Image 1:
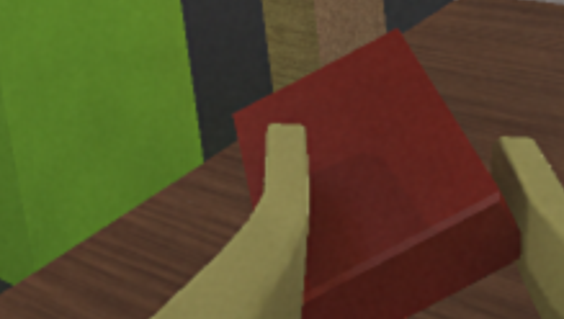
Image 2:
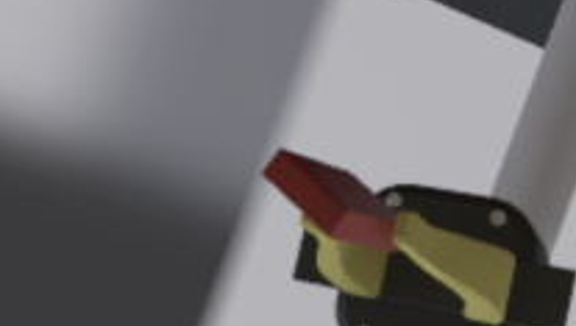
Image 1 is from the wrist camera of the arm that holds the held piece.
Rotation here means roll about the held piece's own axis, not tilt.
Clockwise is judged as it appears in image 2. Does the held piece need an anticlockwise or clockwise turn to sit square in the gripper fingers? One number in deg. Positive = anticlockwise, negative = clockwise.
30
